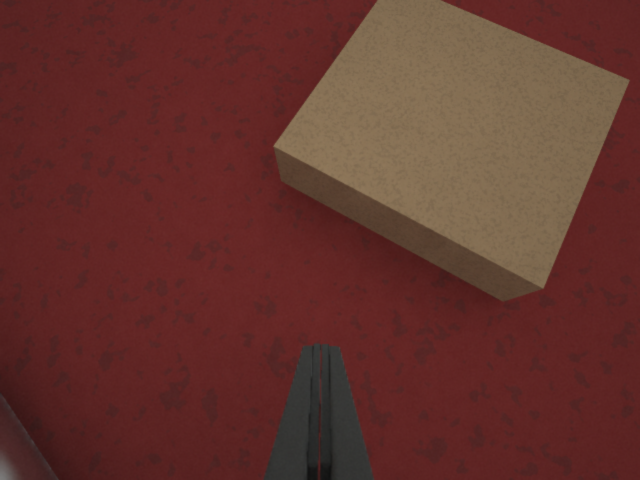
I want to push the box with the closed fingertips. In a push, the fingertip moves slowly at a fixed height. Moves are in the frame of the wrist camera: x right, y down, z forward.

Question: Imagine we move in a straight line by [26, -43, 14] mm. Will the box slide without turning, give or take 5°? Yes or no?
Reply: Yes
